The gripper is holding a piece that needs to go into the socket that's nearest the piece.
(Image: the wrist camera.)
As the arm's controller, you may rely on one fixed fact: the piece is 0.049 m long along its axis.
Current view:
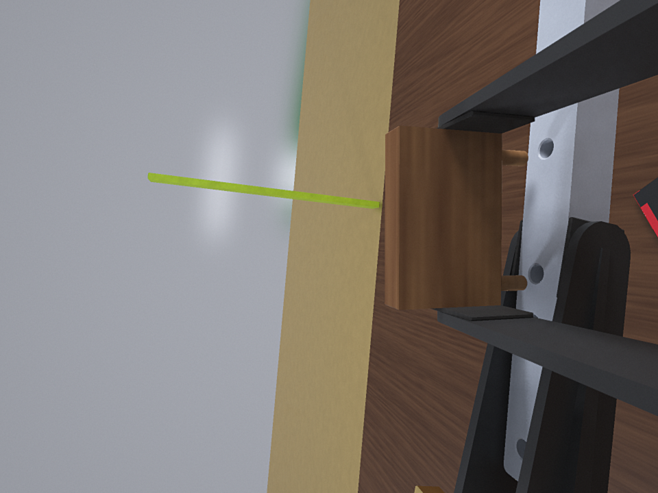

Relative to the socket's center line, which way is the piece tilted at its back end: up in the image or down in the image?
down
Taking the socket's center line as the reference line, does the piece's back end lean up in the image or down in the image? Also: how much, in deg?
down, 4.7 degrees
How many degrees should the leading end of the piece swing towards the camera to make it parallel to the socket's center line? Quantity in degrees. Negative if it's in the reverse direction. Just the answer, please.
0.8
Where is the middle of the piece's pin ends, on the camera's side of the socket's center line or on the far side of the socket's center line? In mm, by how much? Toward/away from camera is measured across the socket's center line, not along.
far side, 2.5 mm
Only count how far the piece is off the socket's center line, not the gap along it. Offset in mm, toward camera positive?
-2.5 mm
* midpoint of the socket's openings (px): (540, 211)
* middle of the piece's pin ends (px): (523, 220)
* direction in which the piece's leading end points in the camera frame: [0.96, 0.00, 0.27]
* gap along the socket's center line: 3.9 mm
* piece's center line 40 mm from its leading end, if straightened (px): (418, 208)
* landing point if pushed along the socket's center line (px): (533, 222)
